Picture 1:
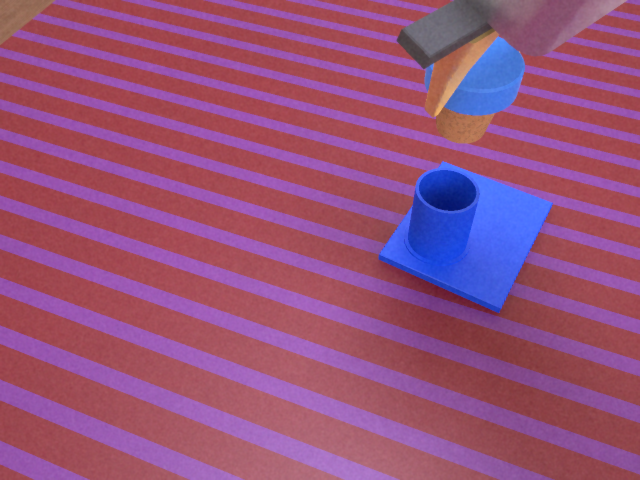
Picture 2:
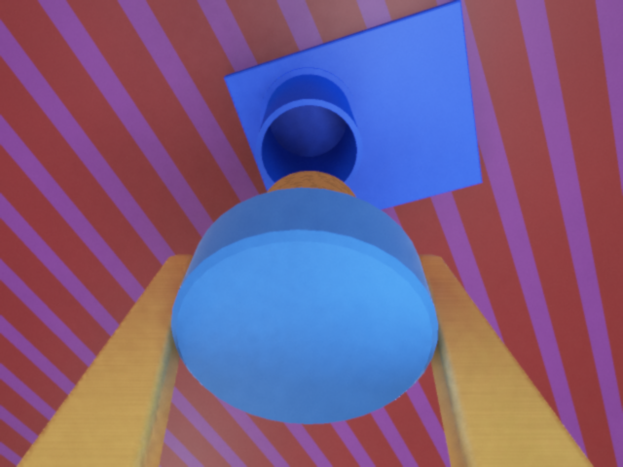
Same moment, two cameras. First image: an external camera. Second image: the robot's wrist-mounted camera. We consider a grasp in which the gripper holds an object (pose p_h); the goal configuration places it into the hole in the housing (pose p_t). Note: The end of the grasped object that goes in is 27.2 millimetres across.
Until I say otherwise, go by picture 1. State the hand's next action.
Tilt the object's back end 3° away from the camera, pivoting on its leading end. Then guide it straight in.
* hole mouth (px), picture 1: (447, 189)
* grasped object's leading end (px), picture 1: (460, 126)
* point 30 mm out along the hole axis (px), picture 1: (457, 142)
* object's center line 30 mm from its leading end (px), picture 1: (473, 71)
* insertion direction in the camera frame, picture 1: [0.00, 0.65, 0.76]
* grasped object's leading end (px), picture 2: (310, 217)
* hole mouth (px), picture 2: (309, 153)
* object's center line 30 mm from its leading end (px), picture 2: (304, 315)
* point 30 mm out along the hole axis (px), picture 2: (310, 197)
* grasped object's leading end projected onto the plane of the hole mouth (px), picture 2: (308, 153)
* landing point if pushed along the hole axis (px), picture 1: (447, 189)
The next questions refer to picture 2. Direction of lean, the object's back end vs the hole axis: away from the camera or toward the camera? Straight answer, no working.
away
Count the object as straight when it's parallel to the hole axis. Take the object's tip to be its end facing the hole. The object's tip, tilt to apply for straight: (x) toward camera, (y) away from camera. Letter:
y
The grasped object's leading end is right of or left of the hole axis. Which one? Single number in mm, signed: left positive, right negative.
0.1
